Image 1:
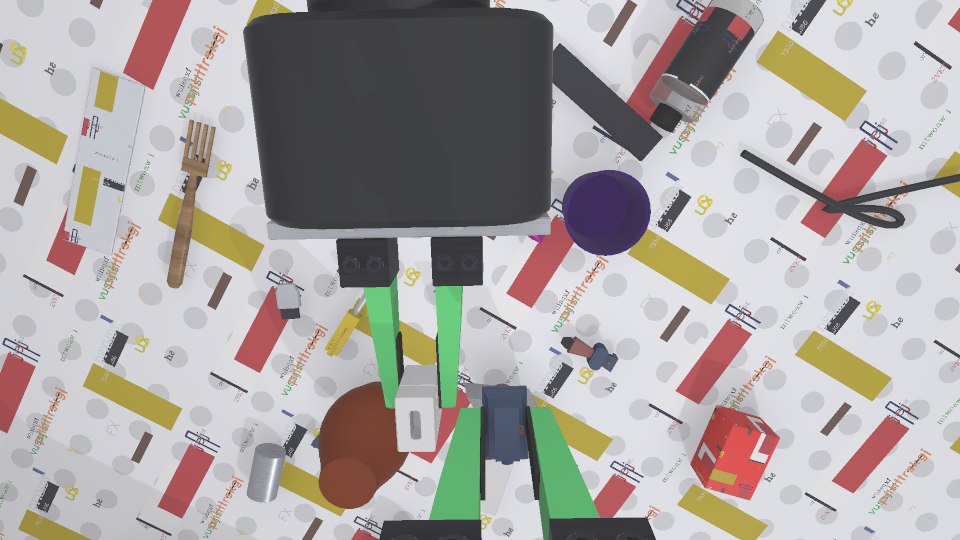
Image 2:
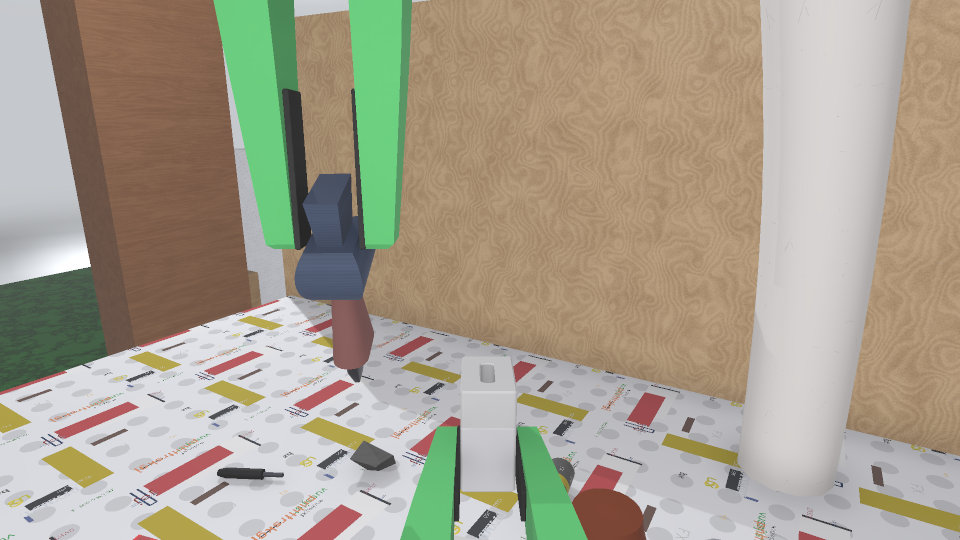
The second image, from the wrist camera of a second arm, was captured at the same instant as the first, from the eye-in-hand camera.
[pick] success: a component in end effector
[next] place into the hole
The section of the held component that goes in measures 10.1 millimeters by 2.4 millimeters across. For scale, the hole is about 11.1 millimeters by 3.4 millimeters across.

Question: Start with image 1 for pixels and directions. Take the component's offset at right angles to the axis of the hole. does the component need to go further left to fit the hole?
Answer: yes
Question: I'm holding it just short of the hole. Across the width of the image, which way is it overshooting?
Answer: To the right.
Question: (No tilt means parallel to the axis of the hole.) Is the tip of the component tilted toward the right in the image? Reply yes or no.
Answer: yes
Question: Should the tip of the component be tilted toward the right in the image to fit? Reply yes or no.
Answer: no
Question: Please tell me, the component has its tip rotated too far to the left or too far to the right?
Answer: Too far to the right.
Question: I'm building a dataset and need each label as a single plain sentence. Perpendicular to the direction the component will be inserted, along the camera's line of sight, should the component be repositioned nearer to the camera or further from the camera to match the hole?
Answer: It should be repositioned further from the camera.
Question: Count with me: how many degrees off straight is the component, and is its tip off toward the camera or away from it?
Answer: 18.8 degrees, away from the camera.
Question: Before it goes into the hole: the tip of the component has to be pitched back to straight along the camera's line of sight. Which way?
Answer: Toward the lens
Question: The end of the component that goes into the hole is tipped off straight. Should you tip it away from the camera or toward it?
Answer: toward
